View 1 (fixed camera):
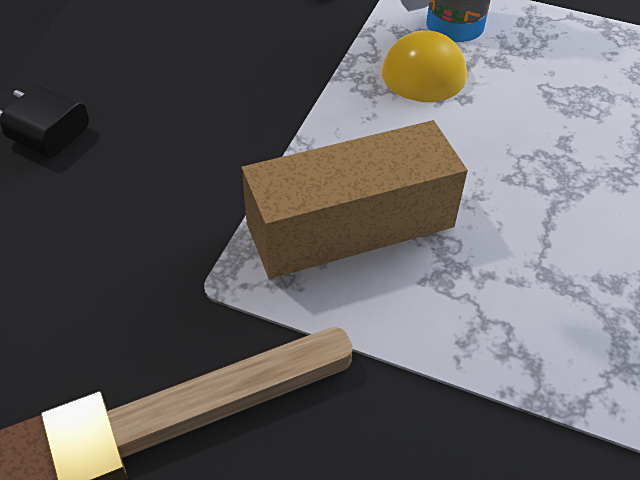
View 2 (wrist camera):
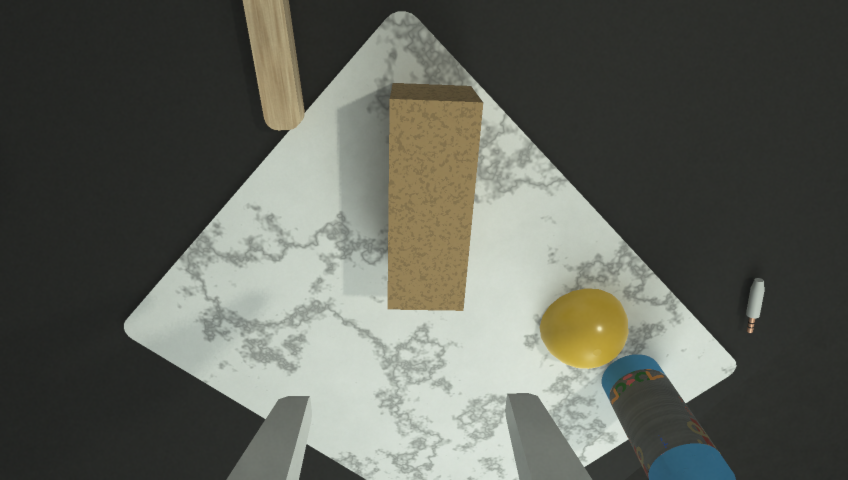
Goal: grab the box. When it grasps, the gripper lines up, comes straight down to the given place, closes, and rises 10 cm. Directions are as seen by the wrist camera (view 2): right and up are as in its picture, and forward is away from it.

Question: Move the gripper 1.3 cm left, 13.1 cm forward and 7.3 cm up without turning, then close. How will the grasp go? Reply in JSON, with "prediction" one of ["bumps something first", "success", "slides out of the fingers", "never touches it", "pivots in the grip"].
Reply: {"prediction": "bumps something first"}

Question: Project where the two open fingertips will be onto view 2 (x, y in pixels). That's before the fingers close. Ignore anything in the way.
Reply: (343, 180) and (438, 180)

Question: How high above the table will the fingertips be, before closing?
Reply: 1.6 cm

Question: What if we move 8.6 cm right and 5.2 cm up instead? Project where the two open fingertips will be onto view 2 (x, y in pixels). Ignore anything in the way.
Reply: (648, 199) and (838, 199)

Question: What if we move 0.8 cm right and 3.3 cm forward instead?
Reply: (360, 369) and (514, 368)

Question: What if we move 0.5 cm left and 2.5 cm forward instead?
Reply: (313, 376) and (475, 374)

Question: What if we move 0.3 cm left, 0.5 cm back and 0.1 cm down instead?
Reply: (294, 415) and (498, 412)

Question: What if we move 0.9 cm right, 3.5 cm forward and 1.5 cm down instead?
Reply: (364, 412) and (515, 409)
